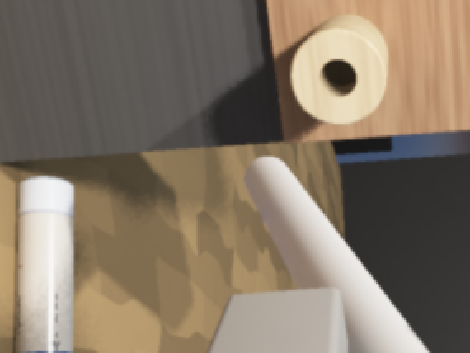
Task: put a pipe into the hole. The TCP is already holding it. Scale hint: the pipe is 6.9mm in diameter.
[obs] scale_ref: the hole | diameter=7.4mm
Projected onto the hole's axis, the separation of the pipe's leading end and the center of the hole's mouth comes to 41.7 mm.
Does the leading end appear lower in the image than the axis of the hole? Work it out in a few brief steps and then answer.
Leading end at (267,178), hole at (338,78)
Gap along the axis ≈ 41.7 mm
Pushed straight in, it lands at (296,125)
Its miss has a component of 47.1 px toward the bottom of the picture
Scale that way ≈ 5.08 px/mm
Offset = 47.1 / 5.08 = 9.3 mm
Answer: yes
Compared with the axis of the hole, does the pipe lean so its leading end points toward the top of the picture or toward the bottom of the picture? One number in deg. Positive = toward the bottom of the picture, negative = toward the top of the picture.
1
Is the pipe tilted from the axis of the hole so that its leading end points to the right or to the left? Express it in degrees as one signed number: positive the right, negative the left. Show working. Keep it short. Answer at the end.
Leading end at (267,178)
50 mm back along its center line: (336,287)
If it were straight, that would be at (197,305)
The difference has a component of 136.8 px to the right
At about 10.03 px/mm, that's 136.8 / 10.03 = 13.6 mm
Its rear end leans asin(13.6 / 50) = 16° that way, so its leading end points to the left
Answer: -16
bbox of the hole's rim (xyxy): [319, 59, 357, 97]
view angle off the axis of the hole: 9 deg
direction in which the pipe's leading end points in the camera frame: [-0.32, -0.30, 0.90]
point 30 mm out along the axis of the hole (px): (326,104)
